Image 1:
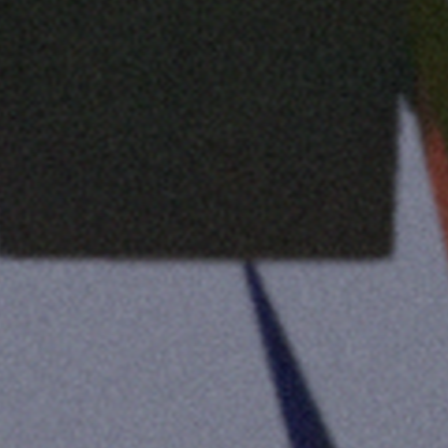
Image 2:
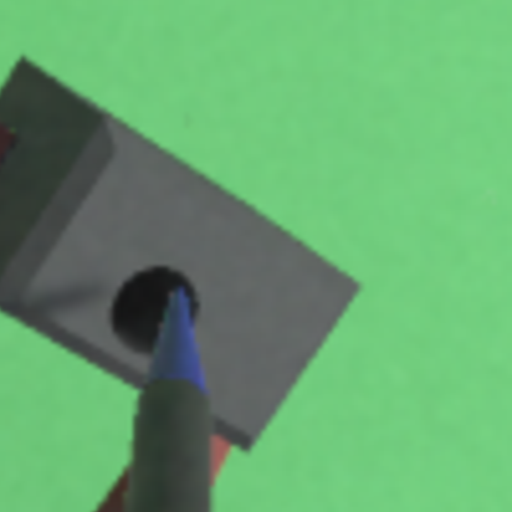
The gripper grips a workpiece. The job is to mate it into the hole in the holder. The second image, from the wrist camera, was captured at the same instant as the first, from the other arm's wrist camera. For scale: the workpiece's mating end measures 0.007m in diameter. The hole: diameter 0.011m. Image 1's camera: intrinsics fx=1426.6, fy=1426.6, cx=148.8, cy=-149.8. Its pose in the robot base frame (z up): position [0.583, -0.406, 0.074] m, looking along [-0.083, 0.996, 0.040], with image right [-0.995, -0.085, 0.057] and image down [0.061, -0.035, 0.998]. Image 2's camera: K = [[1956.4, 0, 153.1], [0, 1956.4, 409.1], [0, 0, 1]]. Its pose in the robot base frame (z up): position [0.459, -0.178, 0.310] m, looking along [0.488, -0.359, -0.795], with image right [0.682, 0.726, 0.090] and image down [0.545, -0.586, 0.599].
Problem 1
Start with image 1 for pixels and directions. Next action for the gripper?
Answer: Swing the workpiece's rear end 18° left and 11° farther from the camera, pivoting on its tip. Move the workpiece 0.0030 m left and 0.0039 m closer to the camera. Then push it straight in.
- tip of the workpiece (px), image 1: (246, 261)
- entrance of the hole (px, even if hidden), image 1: (220, 220)
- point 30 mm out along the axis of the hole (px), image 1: (221, 432)
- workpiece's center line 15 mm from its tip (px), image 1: (287, 376)
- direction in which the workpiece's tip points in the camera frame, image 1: [-0.32, -0.93, -0.16]
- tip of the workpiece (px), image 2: (178, 294)
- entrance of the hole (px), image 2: (154, 311)
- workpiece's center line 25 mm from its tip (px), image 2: (175, 370)
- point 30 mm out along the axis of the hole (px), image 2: (251, 403)
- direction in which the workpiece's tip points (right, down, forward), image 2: [0.03, -0.36, 0.93]
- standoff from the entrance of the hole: 0.0085 m
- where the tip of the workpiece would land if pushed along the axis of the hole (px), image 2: (153, 271)
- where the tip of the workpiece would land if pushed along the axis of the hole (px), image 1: (246, 199)
